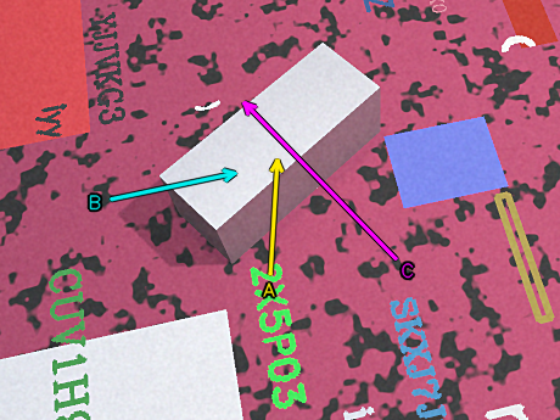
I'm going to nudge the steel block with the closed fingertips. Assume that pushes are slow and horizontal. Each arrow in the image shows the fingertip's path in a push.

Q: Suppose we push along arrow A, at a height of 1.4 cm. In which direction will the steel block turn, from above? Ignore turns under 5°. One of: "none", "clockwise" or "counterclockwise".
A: clockwise
